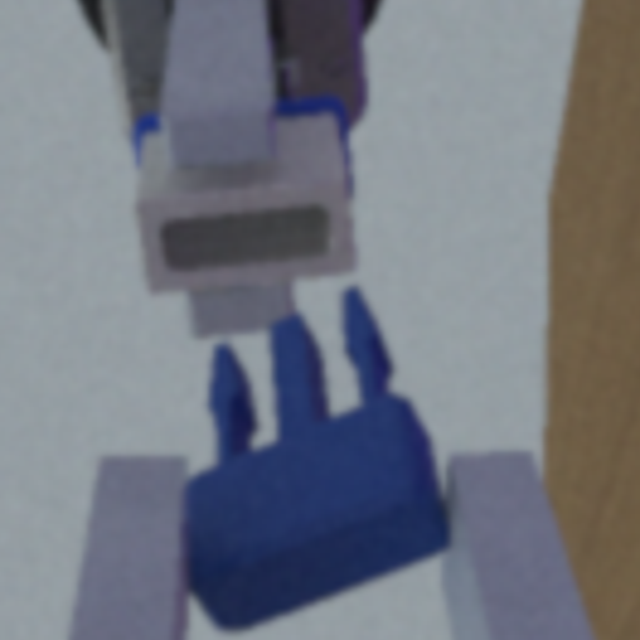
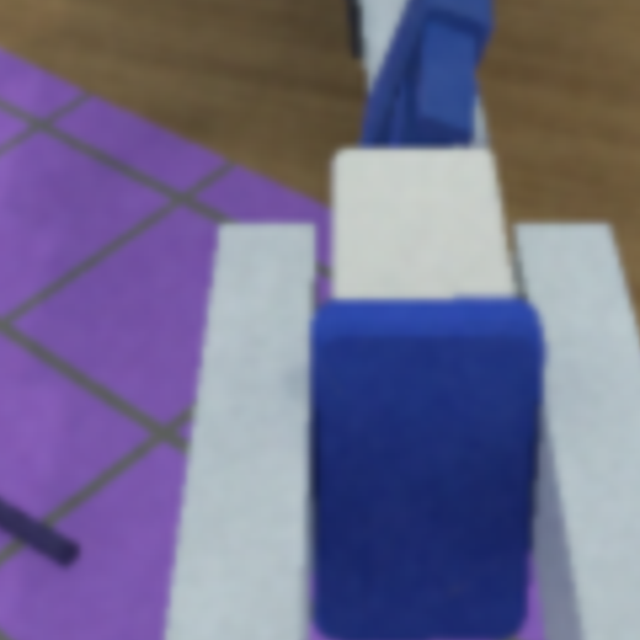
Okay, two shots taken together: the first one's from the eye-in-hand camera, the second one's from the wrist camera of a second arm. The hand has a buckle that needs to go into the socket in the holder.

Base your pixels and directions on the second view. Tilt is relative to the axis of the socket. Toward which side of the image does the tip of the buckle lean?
Left

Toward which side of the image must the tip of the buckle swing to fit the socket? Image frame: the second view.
Right

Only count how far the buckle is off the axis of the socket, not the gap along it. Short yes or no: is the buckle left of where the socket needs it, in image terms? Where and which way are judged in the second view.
No

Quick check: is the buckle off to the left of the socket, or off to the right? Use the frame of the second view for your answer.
It's off to the right.

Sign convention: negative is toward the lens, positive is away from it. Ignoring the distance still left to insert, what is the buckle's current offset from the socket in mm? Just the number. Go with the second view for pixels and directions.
5.0

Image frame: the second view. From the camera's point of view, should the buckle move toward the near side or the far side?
Toward the near side.
